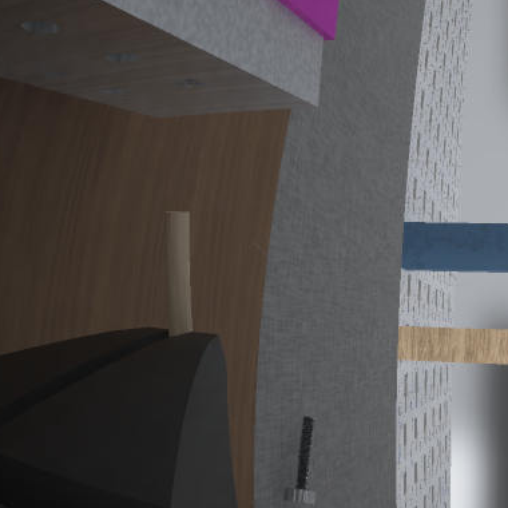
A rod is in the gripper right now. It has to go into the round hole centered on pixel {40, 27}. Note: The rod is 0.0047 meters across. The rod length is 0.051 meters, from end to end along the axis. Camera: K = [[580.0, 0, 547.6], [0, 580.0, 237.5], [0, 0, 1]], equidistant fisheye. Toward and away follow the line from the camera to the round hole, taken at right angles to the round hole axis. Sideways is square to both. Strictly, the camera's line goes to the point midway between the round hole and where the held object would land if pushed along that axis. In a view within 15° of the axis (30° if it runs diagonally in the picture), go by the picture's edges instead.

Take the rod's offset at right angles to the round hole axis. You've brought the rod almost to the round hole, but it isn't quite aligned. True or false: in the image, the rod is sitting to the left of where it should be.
False
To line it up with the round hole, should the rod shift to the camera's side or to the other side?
the camera's side
